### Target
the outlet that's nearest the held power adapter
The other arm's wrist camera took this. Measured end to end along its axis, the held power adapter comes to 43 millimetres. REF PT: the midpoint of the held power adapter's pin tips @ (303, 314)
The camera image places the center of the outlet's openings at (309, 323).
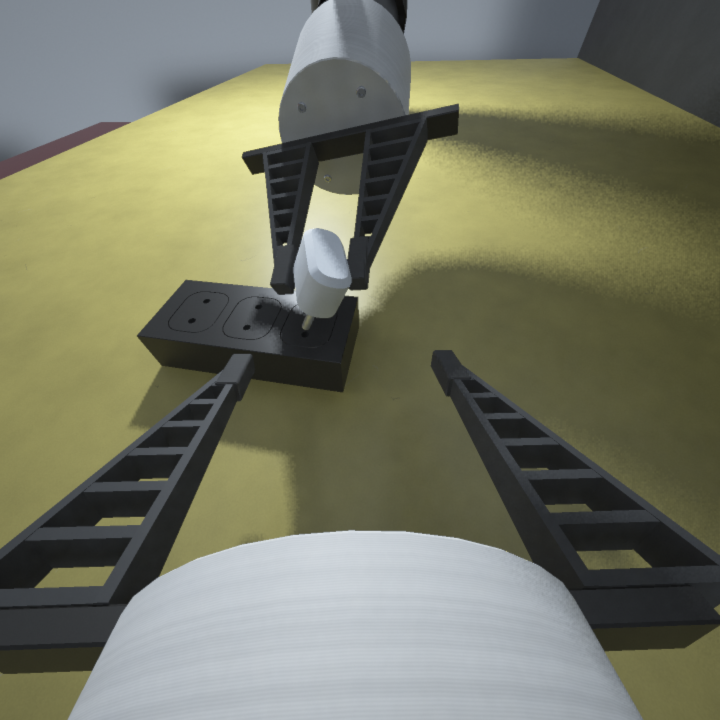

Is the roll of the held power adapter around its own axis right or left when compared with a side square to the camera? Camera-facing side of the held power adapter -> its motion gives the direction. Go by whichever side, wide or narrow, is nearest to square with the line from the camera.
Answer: right

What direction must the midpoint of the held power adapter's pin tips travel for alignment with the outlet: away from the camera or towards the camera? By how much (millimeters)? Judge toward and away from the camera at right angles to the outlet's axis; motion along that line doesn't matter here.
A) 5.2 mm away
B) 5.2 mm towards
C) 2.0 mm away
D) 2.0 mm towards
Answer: A

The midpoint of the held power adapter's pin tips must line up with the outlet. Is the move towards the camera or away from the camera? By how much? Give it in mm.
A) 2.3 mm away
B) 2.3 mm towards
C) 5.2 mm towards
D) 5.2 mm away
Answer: D

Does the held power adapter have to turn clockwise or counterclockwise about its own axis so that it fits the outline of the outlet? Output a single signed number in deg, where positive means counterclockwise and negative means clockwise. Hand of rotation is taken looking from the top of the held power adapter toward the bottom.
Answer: -22

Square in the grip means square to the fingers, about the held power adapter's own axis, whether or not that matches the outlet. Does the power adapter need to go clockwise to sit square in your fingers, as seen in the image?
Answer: Yes

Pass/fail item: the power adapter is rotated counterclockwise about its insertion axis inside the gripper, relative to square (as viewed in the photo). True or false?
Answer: True
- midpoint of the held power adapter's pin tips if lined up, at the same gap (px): (306, 307)
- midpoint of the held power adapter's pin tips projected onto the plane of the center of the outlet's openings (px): (307, 329)
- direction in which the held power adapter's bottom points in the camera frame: [-0.38, 0.53, 0.76]
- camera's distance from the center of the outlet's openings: 18.3 cm

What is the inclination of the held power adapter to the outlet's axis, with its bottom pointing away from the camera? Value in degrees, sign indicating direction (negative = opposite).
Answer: 9

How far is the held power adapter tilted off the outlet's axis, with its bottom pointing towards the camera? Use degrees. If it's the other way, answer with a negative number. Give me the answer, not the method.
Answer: -9
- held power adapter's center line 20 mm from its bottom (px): (314, 288)

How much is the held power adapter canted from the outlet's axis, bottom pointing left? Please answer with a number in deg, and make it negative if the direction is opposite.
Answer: 23
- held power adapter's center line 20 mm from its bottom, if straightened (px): (298, 284)
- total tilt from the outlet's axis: 25°
